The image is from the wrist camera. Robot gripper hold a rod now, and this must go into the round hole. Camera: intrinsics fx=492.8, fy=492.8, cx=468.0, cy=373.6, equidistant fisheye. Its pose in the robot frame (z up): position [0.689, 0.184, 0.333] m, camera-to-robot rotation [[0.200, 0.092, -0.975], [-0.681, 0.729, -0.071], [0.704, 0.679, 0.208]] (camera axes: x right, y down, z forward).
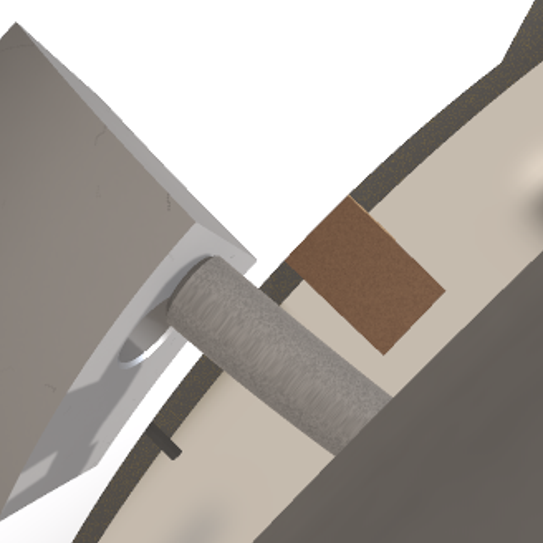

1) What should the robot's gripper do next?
Tilt the rod's back end 5° toward the bottom of the picture and 4° nearer to the camera, pivoting on its tip. Move the rod 8.3 mm toward the bottom of the picture and 5.2 mm further from the camera. Then push it straight in.
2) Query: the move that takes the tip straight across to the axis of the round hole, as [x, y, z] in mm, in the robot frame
[-3.0, 9.3, 0.0]
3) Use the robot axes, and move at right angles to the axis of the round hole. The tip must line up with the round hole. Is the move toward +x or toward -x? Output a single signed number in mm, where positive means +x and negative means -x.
-3.0
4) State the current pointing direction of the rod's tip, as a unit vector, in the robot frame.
[0.08, 0.07, -0.99]
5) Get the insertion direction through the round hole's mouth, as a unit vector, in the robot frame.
[0.00, 0.00, -1.00]
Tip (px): [188, 285]
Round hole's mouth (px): [154, 331]
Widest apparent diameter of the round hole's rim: 93 px
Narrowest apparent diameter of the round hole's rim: 28 px
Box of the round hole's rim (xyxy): [120, 295, 186, 365]
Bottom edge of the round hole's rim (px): [124, 365]
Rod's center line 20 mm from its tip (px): [294, 373]
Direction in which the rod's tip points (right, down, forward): [-0.73, -0.61, -0.29]
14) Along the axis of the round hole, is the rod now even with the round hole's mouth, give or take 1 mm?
Yes
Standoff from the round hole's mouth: 0.7 mm
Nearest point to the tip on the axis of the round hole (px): [157, 334]
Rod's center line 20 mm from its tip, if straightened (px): [286, 382]
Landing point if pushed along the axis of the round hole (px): [185, 281]
